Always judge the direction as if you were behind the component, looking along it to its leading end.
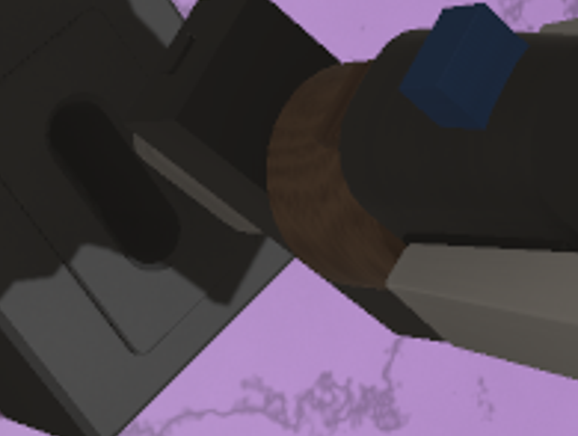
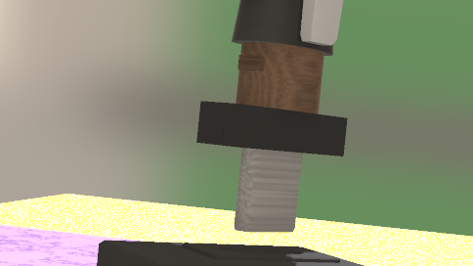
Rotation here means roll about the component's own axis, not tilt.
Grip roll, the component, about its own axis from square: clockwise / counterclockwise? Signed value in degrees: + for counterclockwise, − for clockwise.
+3.8
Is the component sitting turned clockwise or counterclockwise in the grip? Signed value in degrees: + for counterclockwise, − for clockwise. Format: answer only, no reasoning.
+3.8
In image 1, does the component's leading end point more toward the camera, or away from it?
away
